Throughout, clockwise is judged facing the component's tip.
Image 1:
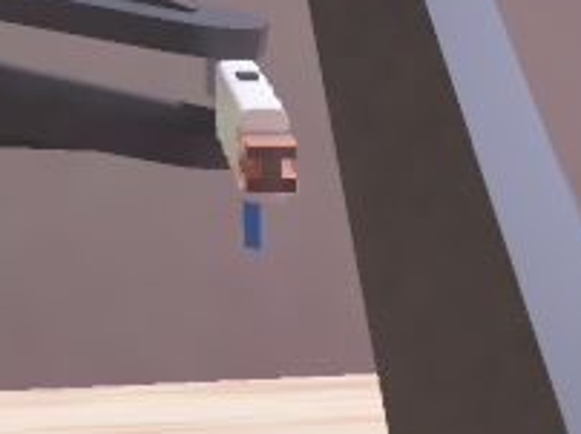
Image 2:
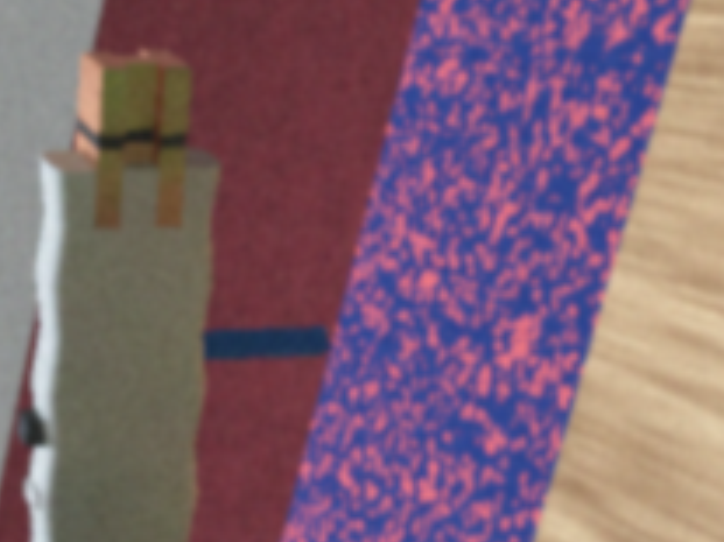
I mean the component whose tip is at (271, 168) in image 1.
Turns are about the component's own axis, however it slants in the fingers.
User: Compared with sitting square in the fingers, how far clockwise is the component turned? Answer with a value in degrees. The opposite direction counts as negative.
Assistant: -9
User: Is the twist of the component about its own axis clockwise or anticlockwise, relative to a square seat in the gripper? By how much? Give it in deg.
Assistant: 9 deg anticlockwise
